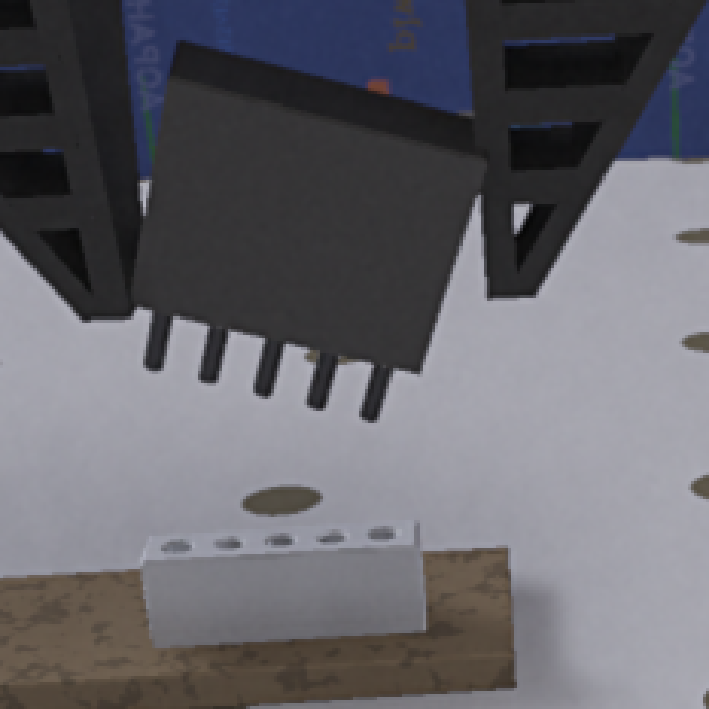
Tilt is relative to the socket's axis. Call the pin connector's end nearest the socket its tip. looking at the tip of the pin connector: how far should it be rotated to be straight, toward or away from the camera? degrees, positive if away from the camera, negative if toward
-24°

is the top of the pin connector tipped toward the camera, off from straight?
yes

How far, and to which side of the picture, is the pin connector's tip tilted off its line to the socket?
15° to the left

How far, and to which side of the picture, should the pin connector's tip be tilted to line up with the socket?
15° to the right

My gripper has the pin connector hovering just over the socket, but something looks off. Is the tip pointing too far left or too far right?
Too far left.

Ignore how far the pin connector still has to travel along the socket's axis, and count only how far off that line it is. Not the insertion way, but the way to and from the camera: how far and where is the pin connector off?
4.1 mm too close to the camera
